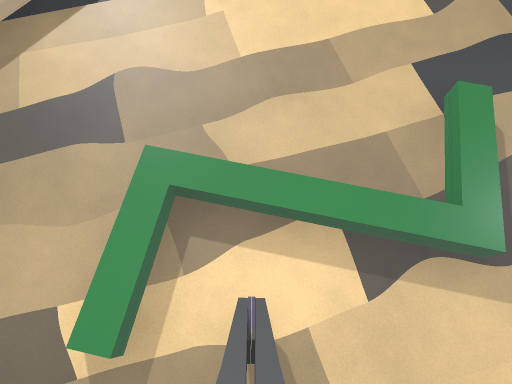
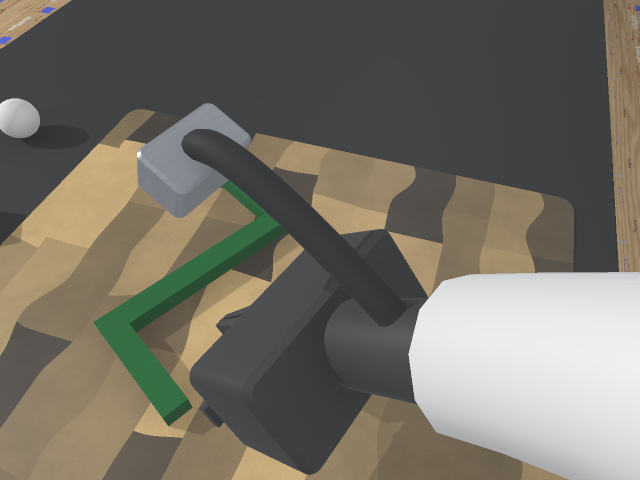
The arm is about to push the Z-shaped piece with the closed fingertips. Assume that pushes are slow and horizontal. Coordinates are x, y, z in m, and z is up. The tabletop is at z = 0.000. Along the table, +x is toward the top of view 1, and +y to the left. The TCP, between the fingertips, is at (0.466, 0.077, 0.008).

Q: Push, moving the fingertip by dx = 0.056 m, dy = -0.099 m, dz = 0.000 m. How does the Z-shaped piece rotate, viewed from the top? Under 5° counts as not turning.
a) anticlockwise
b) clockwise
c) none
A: a
